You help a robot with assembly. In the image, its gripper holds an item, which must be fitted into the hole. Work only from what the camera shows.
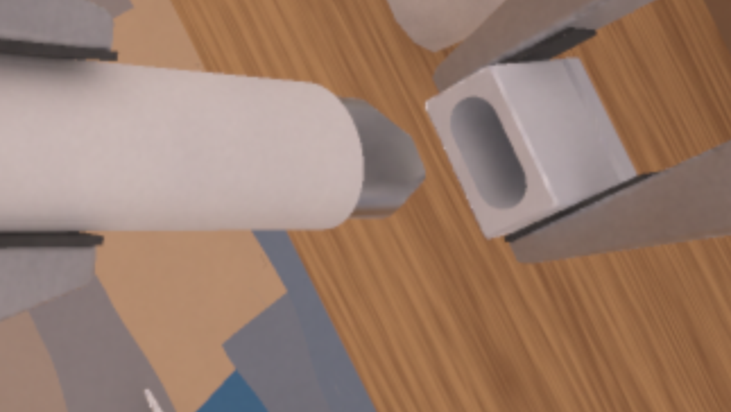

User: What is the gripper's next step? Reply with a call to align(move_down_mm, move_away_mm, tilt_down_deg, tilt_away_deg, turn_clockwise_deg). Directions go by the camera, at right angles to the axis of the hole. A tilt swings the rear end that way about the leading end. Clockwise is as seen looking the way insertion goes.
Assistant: align(0.8, 3.1, 7, -2, 3)

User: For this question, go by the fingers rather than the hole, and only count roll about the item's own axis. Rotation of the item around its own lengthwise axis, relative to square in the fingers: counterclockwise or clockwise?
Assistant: Counterclockwise

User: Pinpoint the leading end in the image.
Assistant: (409, 159)

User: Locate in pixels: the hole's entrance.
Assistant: (487, 152)

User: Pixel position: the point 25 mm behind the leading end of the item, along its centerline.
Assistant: (253, 152)

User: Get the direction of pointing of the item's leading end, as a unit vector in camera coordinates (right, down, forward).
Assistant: [0.73, 0.08, 0.68]

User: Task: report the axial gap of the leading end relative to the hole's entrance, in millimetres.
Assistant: 21.3

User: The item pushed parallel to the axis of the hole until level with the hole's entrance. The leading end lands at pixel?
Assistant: (508, 142)
